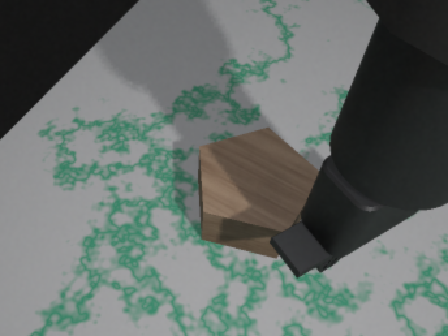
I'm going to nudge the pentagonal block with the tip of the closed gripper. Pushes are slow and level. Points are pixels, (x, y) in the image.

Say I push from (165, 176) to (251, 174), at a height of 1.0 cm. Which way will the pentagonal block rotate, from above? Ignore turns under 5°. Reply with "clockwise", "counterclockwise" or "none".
clockwise
